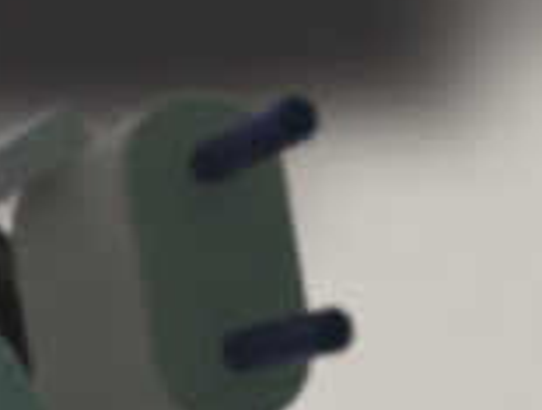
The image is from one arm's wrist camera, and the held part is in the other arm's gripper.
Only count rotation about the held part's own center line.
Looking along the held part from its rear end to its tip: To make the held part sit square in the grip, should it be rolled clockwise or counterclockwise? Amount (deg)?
28 degrees clockwise
